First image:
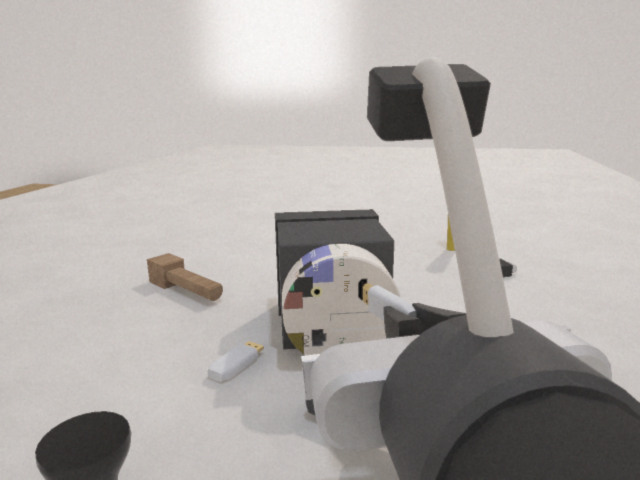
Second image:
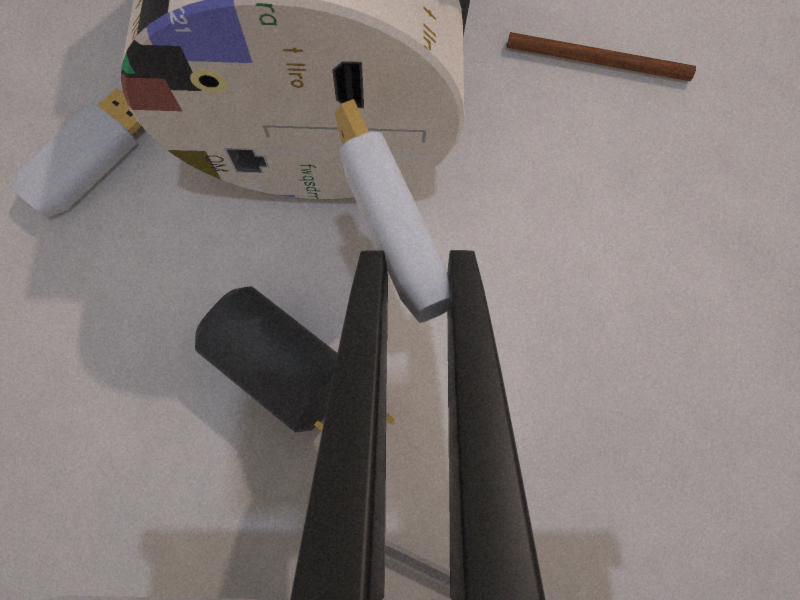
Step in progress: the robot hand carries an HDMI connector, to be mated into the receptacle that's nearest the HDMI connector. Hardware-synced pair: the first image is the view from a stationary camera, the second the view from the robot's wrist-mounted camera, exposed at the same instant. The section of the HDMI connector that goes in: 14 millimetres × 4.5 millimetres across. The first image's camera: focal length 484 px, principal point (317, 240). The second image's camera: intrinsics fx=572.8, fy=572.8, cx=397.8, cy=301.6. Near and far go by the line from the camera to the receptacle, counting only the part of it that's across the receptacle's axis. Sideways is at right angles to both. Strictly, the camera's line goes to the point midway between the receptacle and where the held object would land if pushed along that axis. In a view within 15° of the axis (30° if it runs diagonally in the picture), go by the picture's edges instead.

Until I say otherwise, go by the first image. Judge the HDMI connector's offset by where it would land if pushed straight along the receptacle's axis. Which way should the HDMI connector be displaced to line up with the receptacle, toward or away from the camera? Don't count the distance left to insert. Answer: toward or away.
away
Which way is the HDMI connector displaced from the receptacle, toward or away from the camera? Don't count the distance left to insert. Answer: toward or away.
toward
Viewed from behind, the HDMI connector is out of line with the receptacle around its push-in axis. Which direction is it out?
Counterclockwise
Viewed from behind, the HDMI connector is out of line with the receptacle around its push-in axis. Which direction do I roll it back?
Clockwise
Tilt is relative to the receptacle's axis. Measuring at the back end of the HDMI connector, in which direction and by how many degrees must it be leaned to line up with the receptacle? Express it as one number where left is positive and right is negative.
+22.1°
